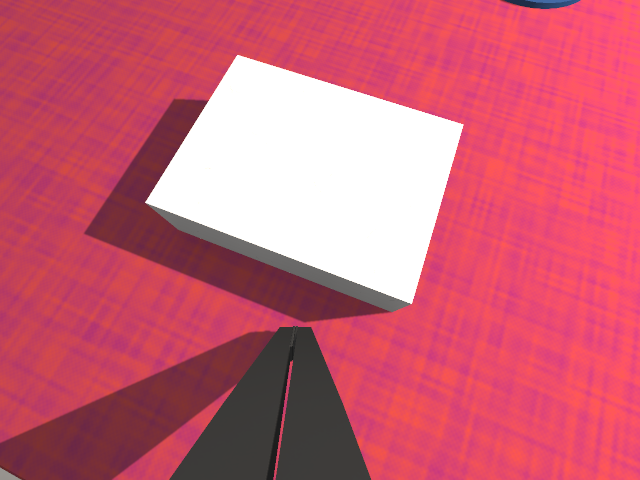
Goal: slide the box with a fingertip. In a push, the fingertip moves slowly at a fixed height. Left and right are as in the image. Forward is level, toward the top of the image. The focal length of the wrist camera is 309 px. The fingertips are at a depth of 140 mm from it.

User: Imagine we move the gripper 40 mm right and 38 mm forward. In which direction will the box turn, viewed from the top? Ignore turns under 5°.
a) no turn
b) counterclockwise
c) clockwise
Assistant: b

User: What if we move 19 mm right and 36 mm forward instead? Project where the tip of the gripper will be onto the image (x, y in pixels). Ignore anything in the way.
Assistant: (336, 254)
